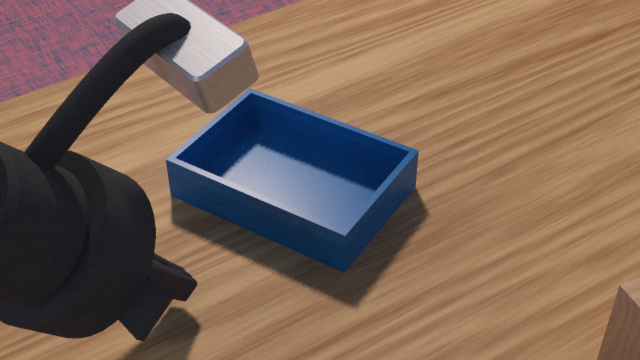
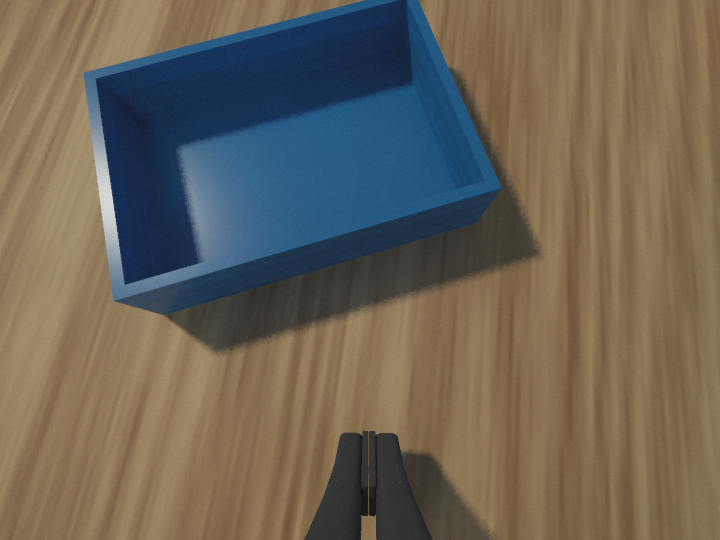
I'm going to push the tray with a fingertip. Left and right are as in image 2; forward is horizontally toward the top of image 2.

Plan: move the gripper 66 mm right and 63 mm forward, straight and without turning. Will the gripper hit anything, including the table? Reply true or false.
false

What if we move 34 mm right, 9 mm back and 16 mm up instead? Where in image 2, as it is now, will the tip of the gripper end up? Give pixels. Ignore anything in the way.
(496, 493)
